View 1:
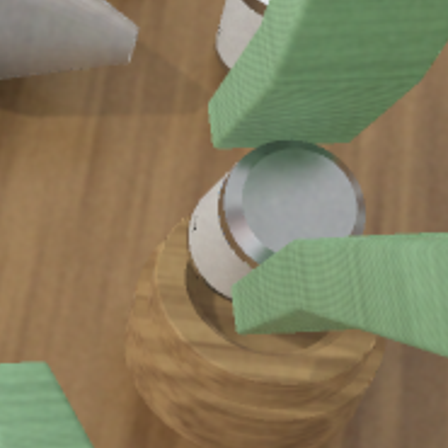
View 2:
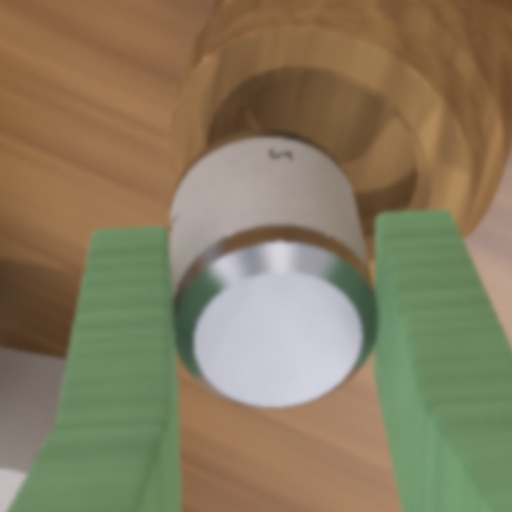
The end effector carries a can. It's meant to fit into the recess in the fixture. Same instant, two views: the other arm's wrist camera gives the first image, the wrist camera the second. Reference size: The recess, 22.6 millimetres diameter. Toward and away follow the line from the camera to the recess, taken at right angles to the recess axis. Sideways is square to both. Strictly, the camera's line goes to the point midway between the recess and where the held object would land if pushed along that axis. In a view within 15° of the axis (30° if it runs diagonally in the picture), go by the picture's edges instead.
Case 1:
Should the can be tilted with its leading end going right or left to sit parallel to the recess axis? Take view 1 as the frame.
Right
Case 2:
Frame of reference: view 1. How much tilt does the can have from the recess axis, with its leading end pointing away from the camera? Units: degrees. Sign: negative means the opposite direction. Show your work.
Leading end at (247, 245)
20 mm back along its center line: (286, 213)
If it were straight, that would be at (274, 168)
The difference has a component of 33.1 px toward the camera
At about 5.19 px/mm, that's 33.1 / 5.19 = 6.4 mm
Its back end leans asin(6.4 / 20) = 19° that way, so its leading end points away from the camera
Final answer: 19
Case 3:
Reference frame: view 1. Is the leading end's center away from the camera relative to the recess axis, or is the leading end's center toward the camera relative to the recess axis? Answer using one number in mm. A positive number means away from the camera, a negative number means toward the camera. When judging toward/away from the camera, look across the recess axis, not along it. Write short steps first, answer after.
View 1: leading end at (247, 245), recess at (269, 285)
View 2: leading end at (261, 198), recess at (317, 169)
Let g be the gap along the axis, d the offset away from view 1's camera, and s the offset to the right in view 1
s ≈ -5.3 mm
In view 1 it looks 4.8 mm out along the axis: 0.6 g + 0.8 d + 0.01 s = 4.8
In view 2 it looks -4.0 mm across the axis (right is positive): -1.0 d + 0.08 s = -4.0
Solving: g = 3.3 mm, d = 3.6 mm
Final answer: 3.6
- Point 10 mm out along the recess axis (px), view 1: (283, 249)
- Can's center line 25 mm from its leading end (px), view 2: (277, 336)
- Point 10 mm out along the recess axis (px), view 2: (291, 218)
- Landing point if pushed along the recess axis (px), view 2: (270, 183)
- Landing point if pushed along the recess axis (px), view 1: (243, 257)
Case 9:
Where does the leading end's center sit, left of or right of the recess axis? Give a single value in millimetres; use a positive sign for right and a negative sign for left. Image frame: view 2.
-3.9
